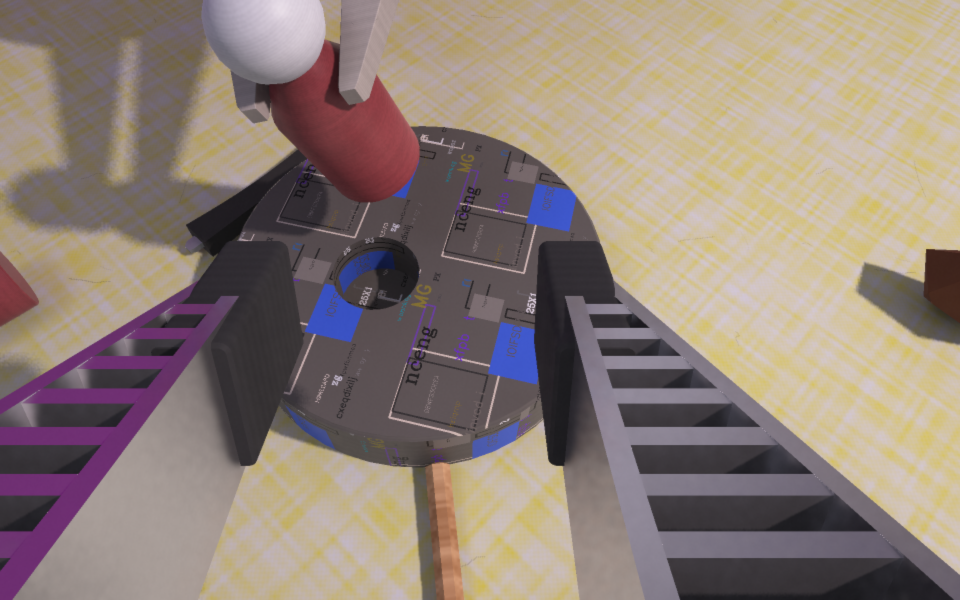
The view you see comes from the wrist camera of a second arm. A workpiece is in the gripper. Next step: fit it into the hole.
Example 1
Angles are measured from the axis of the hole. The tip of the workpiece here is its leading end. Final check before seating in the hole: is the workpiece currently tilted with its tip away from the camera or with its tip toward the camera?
It is tilted with its tip 8° away from the camera.

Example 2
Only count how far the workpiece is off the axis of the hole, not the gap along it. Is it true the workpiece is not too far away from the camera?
No

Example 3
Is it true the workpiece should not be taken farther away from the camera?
Yes

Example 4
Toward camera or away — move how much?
15 mm toward the camera.

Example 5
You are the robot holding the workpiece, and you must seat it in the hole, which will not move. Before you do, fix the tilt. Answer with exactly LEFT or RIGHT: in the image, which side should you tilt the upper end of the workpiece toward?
RIGHT

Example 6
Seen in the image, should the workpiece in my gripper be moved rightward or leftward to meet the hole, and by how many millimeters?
Leftward, 6 mm

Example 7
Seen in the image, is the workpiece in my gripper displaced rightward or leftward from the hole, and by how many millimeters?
Rightward, 6 mm
